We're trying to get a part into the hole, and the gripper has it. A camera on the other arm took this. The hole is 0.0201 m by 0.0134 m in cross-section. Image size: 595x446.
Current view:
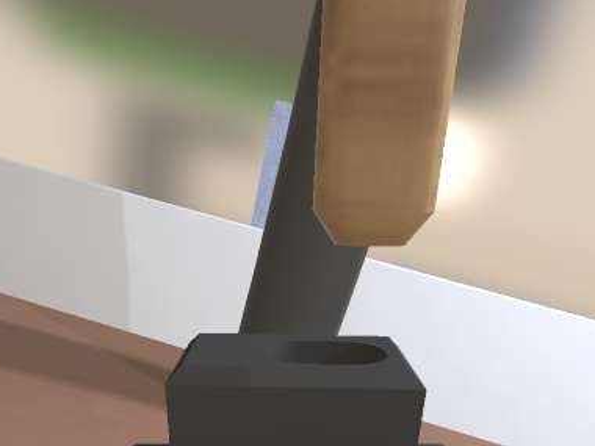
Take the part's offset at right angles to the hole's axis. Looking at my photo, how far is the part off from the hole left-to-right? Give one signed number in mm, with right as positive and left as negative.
+5.1 mm
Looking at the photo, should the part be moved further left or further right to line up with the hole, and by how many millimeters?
Further left, 5.1 mm
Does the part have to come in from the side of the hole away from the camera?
No
